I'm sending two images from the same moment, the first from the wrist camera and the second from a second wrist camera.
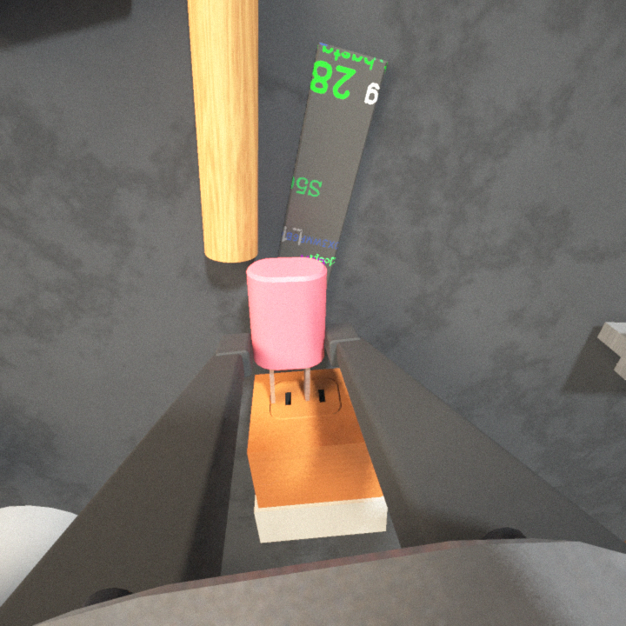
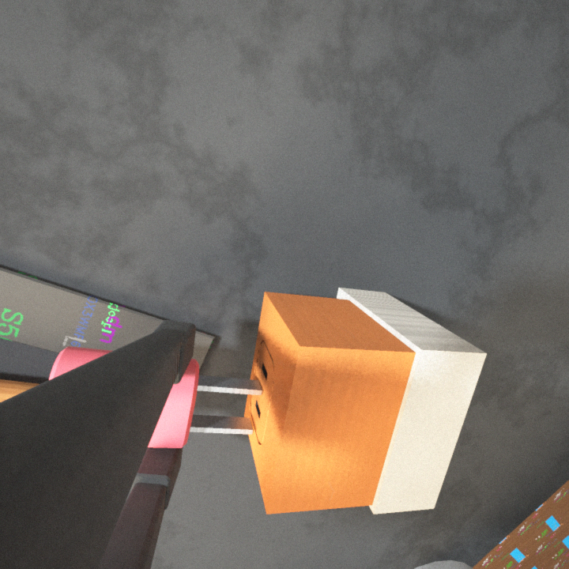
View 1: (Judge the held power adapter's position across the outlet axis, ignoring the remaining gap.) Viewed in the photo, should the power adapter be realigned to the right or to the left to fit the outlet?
Right
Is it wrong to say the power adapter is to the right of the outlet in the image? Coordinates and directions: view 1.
Yes
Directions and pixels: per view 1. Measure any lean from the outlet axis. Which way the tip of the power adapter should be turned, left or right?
It should be turned to the right.
